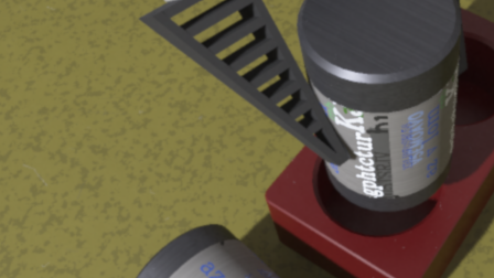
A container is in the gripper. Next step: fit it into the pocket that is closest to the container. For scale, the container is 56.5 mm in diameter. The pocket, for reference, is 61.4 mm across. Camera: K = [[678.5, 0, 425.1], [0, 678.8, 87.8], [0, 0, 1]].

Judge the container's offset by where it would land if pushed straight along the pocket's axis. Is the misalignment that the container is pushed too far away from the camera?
No

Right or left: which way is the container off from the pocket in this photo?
It's off to the right.

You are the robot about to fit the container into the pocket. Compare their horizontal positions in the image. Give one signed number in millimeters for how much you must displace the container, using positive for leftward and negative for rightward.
+4.3 mm
